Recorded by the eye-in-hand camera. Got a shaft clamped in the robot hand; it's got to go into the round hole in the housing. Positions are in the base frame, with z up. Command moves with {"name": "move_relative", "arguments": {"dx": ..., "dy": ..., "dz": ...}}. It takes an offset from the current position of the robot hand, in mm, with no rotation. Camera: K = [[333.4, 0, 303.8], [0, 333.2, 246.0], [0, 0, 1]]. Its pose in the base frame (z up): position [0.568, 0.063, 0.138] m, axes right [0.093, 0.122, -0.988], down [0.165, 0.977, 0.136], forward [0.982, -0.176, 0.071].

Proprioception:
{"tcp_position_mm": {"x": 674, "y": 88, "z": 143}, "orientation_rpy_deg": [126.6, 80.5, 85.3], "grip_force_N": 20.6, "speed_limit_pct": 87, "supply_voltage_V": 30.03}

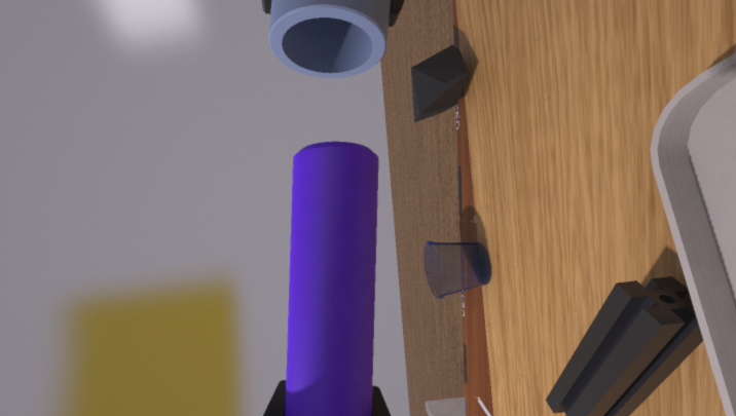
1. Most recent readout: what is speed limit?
87%
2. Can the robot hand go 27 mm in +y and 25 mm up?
{"name": "move_relative", "arguments": {"dx": 0, "dy": 27, "dz": 25}}
